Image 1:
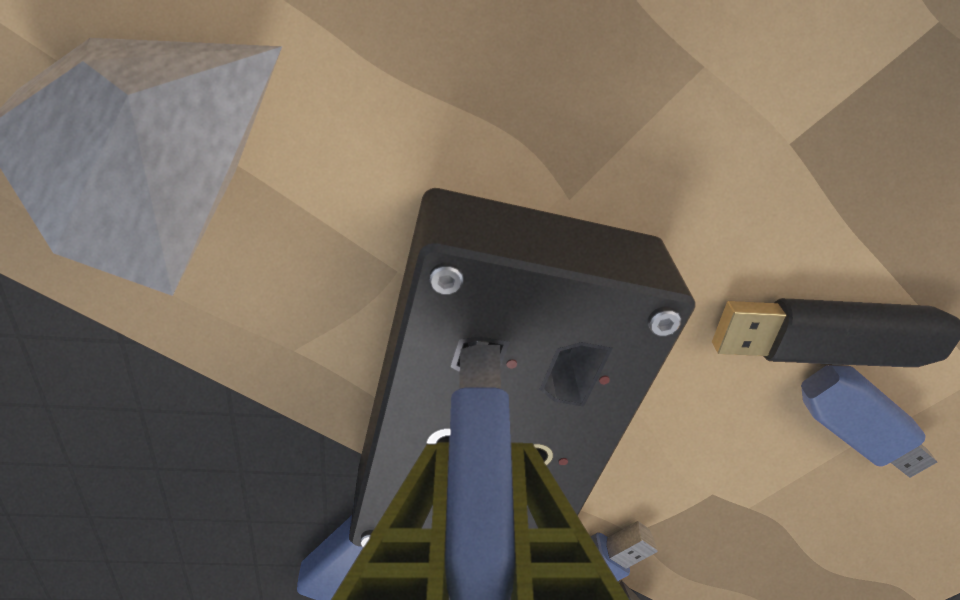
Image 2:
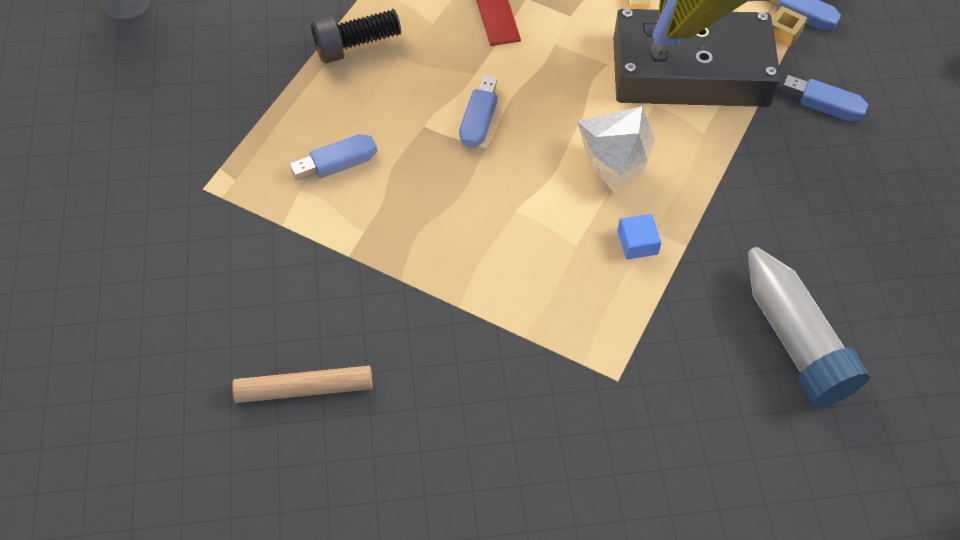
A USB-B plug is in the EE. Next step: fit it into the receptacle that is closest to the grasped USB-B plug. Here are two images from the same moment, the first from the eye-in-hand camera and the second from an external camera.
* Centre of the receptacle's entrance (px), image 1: (478, 357)
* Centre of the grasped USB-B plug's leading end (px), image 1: (480, 357)
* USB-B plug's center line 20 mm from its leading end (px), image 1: (480, 450)
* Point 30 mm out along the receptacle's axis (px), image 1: (487, 485)
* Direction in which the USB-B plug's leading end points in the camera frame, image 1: [0.00, -0.71, 0.70]
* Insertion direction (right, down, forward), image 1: [-0.04, -0.58, 0.81]
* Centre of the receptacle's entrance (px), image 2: (659, 55)
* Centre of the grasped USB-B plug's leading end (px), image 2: (658, 54)
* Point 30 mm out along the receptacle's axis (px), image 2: (667, 16)
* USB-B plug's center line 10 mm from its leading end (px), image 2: (664, 42)
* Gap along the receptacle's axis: 0.8 mm
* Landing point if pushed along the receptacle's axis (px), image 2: (658, 55)
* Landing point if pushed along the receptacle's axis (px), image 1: (479, 355)
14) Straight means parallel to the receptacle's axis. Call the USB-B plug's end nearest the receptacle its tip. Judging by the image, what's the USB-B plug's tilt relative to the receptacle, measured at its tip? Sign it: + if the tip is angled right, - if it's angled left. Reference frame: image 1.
3°
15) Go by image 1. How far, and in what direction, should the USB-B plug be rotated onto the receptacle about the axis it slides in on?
15 degrees clockwise
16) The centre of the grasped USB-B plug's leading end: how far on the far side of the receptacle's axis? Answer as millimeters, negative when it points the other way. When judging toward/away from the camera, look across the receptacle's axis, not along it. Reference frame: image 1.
-0.6
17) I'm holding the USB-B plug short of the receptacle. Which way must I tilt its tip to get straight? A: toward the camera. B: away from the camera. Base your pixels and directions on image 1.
B
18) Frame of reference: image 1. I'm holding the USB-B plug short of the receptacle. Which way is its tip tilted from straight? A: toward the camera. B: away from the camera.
A
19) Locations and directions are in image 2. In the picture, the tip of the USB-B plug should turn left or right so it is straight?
right
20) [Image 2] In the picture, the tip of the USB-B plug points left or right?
left
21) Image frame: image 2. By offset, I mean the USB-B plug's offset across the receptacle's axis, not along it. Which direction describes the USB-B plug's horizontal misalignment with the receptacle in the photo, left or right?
Left
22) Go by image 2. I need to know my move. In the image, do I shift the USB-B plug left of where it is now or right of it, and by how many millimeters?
Right of it, 0.6 mm
